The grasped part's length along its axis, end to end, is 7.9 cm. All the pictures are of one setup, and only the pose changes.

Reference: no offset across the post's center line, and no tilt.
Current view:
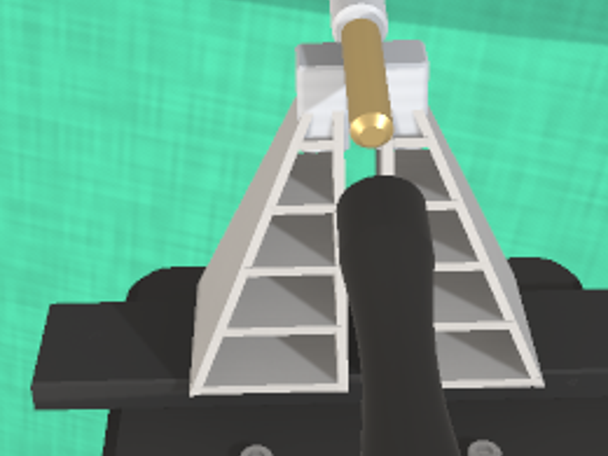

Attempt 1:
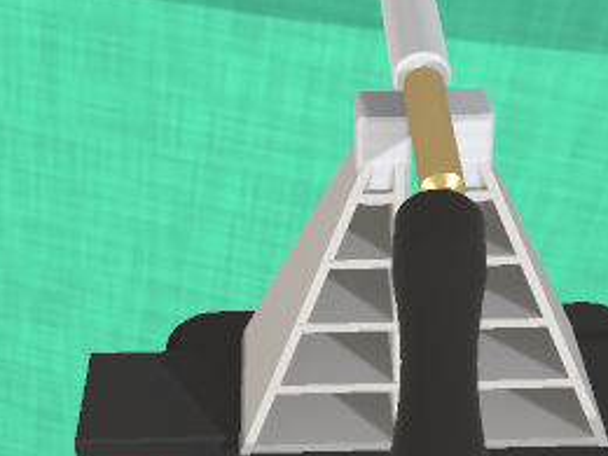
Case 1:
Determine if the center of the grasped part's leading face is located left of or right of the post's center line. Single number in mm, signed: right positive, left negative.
-1.1

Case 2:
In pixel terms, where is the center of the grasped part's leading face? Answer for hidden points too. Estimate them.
(439, 223)

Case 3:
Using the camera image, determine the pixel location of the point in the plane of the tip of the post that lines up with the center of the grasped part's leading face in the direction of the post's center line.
(434, 196)
